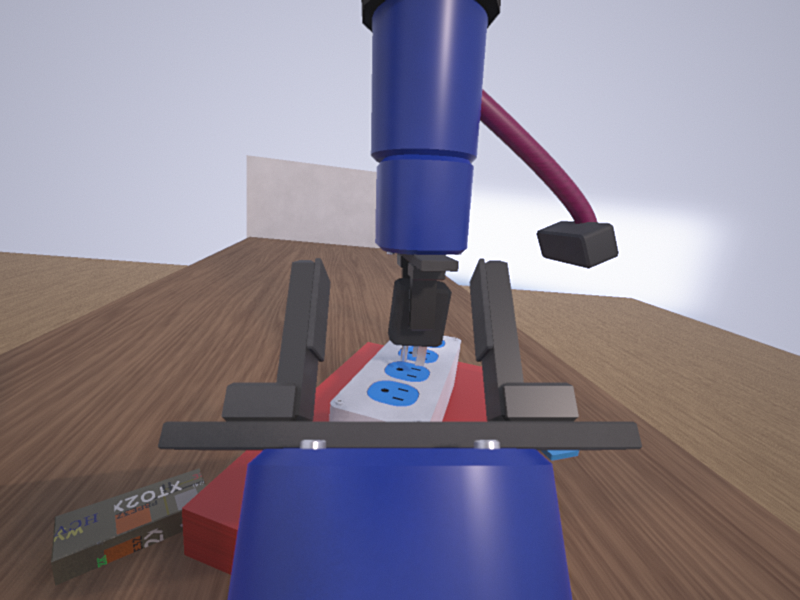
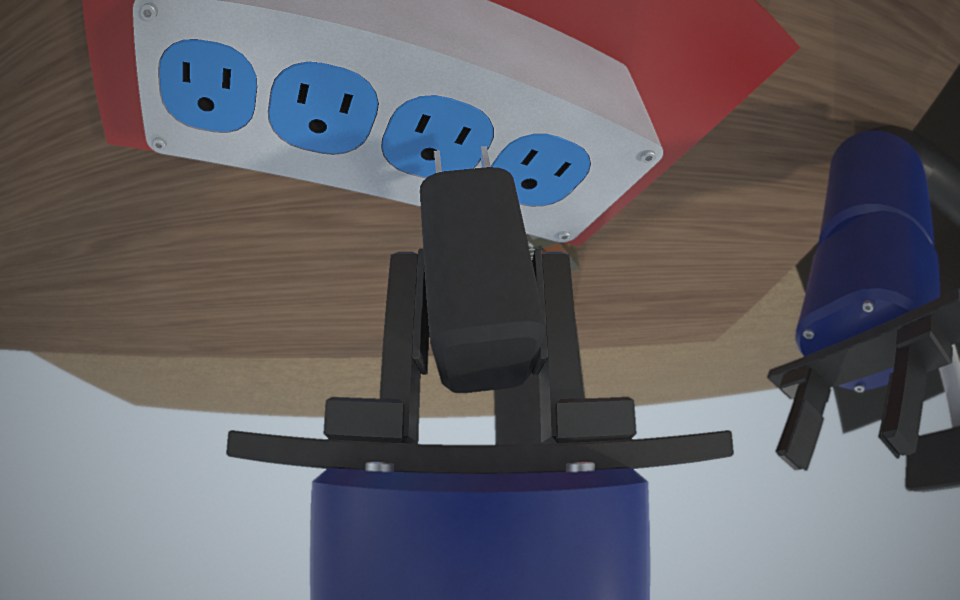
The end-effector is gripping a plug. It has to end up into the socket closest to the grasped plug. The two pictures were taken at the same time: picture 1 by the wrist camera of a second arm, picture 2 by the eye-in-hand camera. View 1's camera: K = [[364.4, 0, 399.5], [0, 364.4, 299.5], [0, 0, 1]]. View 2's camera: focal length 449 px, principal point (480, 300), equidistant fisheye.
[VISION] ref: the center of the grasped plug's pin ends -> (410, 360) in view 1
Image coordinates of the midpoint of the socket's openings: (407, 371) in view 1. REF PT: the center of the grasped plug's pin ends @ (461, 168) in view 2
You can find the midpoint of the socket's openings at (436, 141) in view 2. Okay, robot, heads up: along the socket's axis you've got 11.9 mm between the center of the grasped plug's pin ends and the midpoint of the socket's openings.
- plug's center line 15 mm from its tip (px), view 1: (413, 342)
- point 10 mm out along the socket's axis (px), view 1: (408, 358)
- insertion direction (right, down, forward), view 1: [-0.11, 0.96, 0.26]
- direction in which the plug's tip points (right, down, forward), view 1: [-0.13, 0.93, 0.34]
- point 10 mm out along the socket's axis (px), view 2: (435, 164)
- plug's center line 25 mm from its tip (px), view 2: (471, 239)
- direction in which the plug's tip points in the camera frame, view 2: [-0.12, -0.88, 0.46]
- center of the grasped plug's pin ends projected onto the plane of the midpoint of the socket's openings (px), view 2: (461, 140)
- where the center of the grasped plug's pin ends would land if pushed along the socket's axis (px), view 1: (409, 375)
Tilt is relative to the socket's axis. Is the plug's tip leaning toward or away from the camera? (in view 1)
It's leaning away from the camera.
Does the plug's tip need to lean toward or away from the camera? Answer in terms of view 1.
It needs to lean toward the camera.
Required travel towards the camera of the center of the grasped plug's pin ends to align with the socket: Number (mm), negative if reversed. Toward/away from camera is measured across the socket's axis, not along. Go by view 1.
-7
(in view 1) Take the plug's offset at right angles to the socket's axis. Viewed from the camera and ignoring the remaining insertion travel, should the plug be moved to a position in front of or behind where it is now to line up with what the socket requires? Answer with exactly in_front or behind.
behind
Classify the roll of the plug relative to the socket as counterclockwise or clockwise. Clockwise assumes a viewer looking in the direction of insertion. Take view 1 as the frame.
counterclockwise
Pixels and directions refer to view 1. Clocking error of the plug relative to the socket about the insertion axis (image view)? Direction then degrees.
CCW 25 deg
